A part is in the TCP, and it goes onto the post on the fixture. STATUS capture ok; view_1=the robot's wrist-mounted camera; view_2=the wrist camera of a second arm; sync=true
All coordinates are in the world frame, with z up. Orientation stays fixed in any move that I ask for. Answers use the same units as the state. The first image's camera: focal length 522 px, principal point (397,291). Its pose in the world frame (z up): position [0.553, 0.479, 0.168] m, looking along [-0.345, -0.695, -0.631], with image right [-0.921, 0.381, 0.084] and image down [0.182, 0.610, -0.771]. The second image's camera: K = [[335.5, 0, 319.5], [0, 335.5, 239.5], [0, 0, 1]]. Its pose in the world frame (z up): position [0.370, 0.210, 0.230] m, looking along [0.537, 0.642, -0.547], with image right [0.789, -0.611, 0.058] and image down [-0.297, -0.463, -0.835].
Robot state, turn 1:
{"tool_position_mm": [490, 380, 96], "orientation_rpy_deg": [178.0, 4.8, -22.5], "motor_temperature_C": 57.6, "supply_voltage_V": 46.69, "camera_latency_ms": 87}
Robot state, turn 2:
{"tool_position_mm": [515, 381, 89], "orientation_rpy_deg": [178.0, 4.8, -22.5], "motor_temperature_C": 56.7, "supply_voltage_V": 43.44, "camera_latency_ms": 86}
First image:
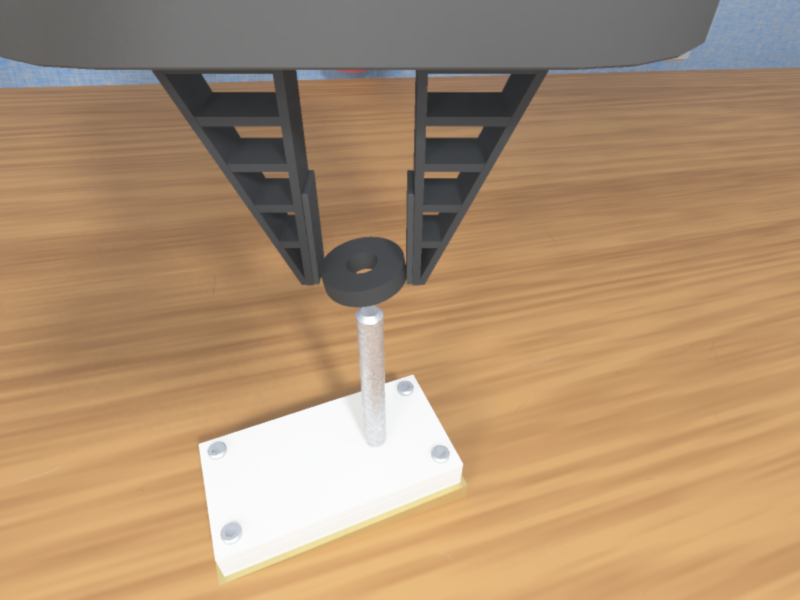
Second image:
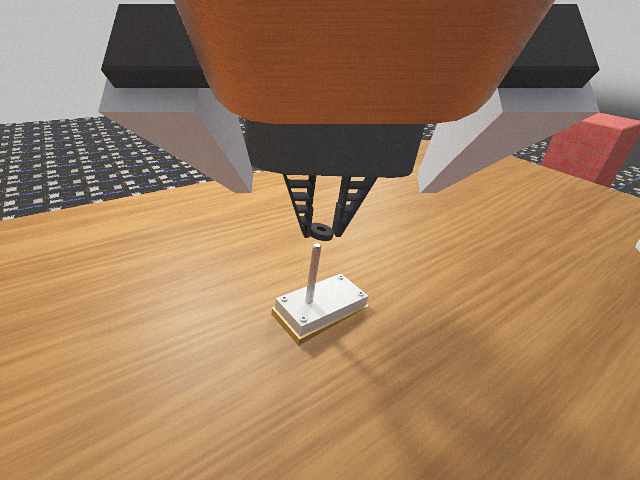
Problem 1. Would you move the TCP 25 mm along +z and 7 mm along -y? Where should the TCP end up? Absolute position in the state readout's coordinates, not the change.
[515, 374, 114]

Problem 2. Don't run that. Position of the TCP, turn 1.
[490, 380, 96]

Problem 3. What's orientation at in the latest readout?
[178.0, 4.8, -22.5]

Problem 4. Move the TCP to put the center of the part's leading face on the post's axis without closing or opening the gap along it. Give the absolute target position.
[515, 382, 89]
